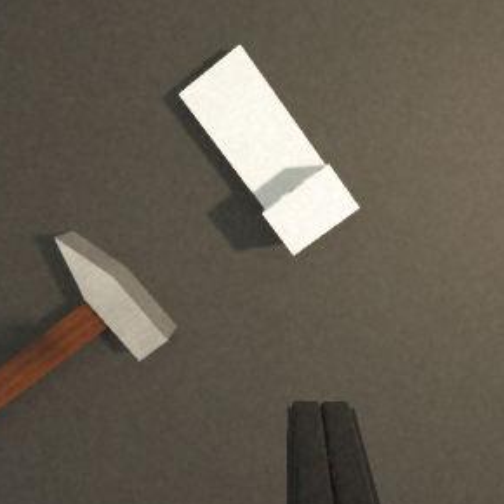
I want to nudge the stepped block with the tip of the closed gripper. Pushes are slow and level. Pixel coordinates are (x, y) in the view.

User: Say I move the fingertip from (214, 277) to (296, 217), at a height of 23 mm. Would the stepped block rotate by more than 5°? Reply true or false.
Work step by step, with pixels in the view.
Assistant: In the view, it goes mostly right.
The center of mass is at (281, 168).
The push's line passes below the center of mass.
Pushing right, below the center of mass, turns it counterclockwise.
Answer: true
